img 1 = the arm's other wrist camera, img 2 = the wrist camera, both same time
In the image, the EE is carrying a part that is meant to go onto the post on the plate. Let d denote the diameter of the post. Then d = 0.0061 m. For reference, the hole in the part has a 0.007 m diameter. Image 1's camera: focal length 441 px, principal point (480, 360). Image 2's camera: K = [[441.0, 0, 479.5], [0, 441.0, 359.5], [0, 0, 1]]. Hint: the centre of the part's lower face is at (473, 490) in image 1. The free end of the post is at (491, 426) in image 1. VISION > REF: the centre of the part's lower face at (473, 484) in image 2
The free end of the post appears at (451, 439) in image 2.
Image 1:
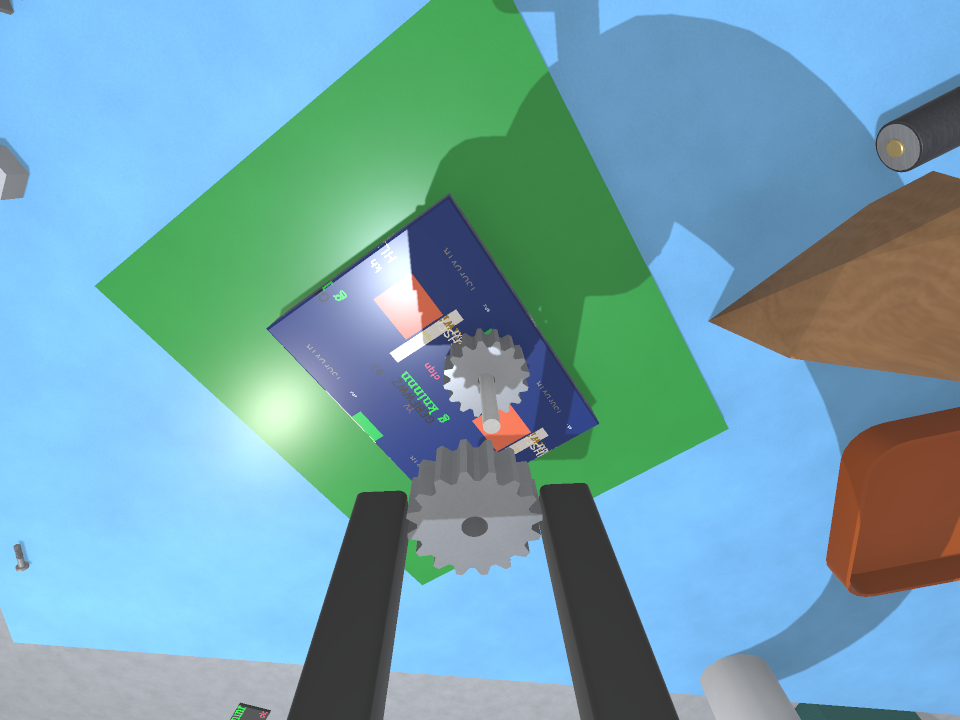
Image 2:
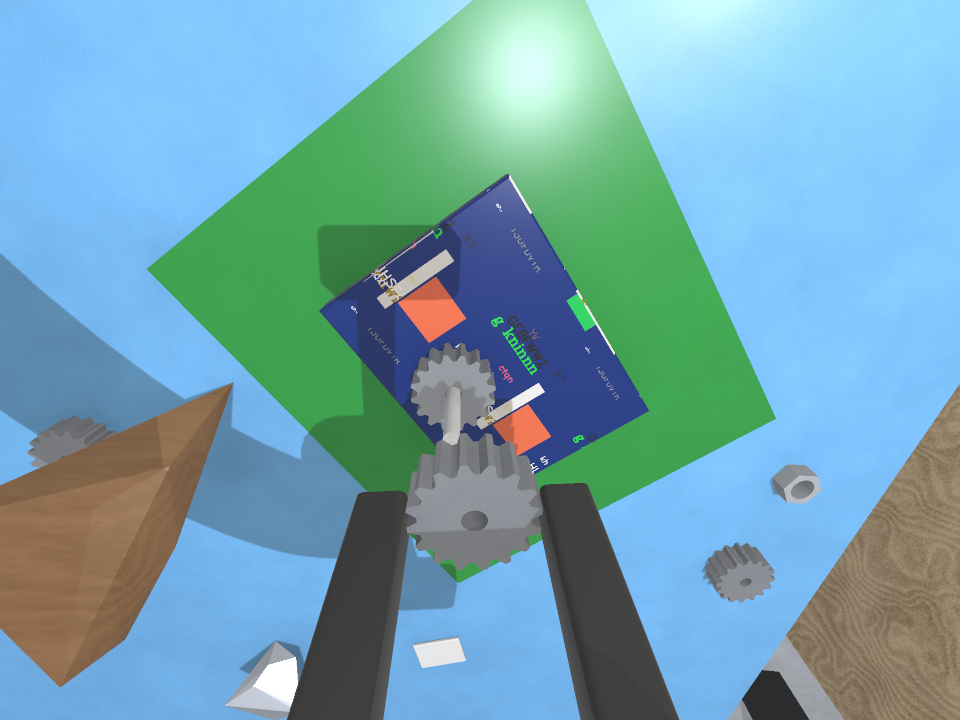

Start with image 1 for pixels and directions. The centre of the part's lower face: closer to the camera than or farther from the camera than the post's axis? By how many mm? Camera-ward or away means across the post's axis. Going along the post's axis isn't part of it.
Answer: Farther, 2.7 mm

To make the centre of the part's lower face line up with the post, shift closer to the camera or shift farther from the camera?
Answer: Closer

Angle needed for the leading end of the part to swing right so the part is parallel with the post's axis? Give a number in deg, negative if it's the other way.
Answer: 0
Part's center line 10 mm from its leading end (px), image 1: (474, 515)
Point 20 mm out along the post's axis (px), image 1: (495, 463)
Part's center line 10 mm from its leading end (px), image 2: (474, 509)
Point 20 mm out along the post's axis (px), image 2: (449, 476)
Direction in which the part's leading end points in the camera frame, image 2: [-0.04, -0.41, 0.91]
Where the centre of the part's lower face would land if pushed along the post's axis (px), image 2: (471, 431)
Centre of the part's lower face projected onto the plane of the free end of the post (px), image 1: (471, 434)
